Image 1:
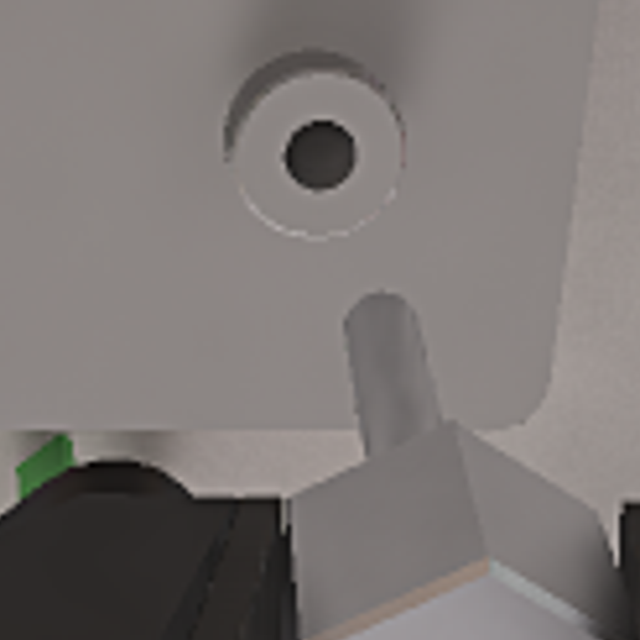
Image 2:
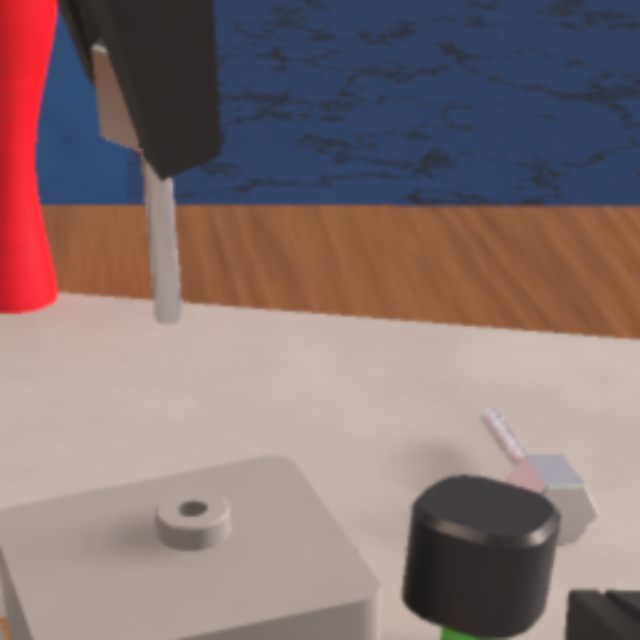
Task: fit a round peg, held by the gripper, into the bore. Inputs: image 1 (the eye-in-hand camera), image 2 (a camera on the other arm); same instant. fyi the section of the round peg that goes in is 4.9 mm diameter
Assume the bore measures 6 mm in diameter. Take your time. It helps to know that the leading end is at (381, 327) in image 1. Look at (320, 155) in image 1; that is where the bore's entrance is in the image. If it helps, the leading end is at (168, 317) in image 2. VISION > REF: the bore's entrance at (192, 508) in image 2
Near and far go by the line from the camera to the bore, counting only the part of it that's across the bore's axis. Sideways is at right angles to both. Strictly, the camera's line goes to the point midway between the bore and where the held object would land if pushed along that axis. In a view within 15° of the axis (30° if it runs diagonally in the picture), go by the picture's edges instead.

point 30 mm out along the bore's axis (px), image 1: (389, 292)
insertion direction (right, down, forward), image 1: [-0.21, -0.44, 0.87]
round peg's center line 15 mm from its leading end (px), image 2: (162, 242)
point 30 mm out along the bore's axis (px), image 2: (181, 369)
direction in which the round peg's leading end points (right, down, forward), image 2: [0.10, 0.77, 0.63]
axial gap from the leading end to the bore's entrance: 42.3 mm
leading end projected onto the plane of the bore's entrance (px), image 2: (184, 518)
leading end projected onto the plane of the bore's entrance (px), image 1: (284, 126)
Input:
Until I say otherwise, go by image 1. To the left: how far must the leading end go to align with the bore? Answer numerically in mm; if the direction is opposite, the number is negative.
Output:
-1.6
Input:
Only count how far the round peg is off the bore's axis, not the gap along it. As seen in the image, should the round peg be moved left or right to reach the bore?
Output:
Right
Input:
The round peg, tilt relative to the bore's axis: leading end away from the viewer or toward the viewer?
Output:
away
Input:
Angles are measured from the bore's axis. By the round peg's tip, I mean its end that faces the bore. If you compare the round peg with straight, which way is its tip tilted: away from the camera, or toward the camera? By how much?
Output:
Away from the camera, 5 degrees
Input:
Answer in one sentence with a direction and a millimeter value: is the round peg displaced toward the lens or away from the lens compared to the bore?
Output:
It is displaced 3.6 mm toward the lens.
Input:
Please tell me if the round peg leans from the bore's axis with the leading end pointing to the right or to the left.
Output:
right
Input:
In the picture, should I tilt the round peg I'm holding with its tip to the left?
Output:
Yes
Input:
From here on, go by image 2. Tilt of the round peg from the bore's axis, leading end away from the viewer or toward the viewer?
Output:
away
